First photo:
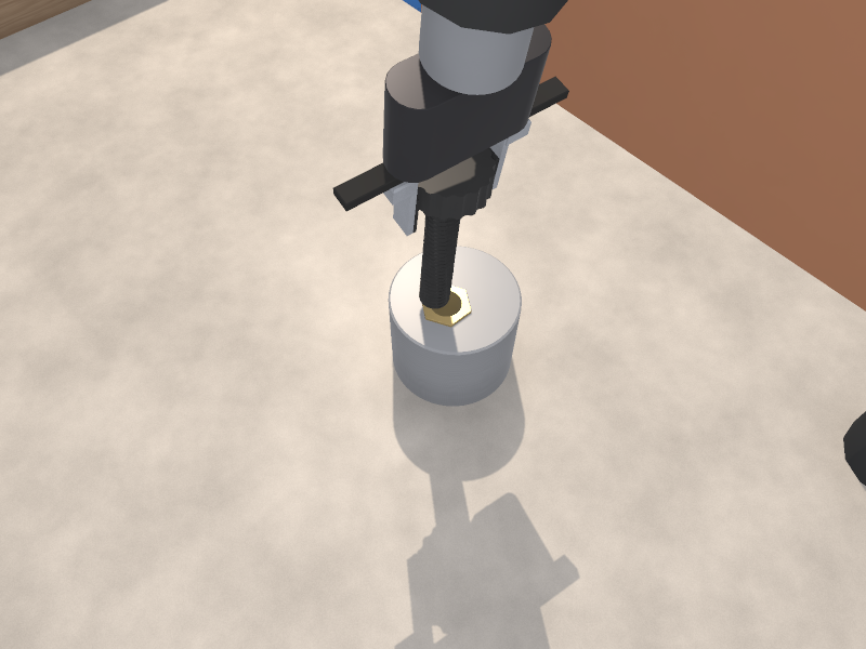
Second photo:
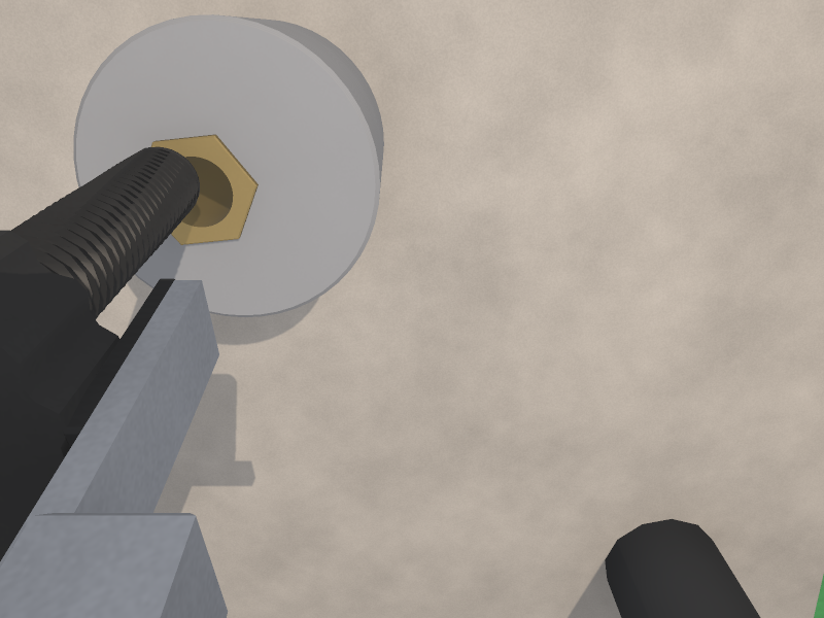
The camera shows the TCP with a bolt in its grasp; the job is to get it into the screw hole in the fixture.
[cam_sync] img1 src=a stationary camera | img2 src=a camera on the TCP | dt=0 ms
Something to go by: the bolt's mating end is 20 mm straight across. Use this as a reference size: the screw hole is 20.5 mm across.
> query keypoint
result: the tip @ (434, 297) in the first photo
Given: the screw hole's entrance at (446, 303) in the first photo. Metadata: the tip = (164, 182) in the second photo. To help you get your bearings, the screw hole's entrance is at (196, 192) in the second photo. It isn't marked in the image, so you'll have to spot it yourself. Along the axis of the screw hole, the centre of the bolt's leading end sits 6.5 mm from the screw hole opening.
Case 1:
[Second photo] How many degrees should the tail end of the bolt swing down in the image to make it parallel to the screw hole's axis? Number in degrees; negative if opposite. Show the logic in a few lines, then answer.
Tip at (164, 182)
50 mm back along its center line: (90, 245)
If it were straight, that would be at (74, 241)
The difference has a component of 4.4 px down in the image
At about 4.97 px/mm, that's 4.4 / 4.97 = 0.9 mm
Its tail end leans asin(0.9 / 50) = 1° that way, so its tip points up in the image
Final answer: -1
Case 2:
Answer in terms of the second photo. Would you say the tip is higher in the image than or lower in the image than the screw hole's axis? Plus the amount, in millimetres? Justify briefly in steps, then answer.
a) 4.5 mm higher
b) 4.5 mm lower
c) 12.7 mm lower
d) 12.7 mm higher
Tip at (164, 182), screw hole at (196, 192)
Gap along the axis ≈ 6.5 mm
Pushed straight in, it lands at (172, 176)
Its miss has a component of 16.1 px up in the image
Scale that way ≈ 3.54 px/mm
Offset = 16.1 / 3.54 = 4.5 mm
Final answer: a
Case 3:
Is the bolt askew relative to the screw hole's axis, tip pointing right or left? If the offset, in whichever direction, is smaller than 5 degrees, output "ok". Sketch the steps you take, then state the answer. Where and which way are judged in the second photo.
Tip at (164, 182)
50 mm back along its center line: (90, 245)
If it were straight, that would be at (74, 241)
The difference has a component of 14.2 px right
At about 5.13 px/mm, that's 14.2 / 5.13 = 2.8 mm
Its tail end leans asin(2.8 / 50) = 3° that way, so its tip points left
Final answer: ok
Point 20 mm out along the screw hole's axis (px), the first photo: (446, 284)
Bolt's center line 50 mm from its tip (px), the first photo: (439, 246)
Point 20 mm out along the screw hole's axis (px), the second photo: (173, 212)
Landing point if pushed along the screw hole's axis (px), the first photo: (434, 303)
